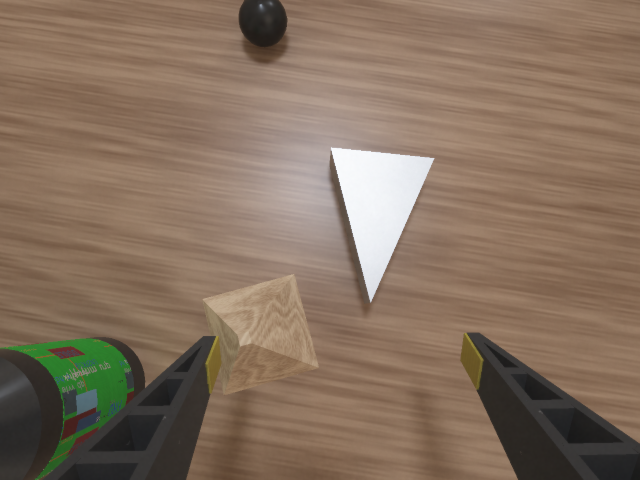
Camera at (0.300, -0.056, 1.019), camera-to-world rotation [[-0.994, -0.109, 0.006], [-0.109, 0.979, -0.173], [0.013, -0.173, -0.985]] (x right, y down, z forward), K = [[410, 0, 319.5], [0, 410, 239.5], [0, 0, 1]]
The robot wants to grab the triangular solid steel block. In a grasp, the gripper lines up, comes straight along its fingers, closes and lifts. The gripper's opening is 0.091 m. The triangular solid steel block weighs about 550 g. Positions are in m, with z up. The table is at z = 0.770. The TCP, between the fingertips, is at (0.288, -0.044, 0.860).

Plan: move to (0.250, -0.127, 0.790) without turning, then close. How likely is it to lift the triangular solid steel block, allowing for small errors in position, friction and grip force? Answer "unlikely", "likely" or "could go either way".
could go either way
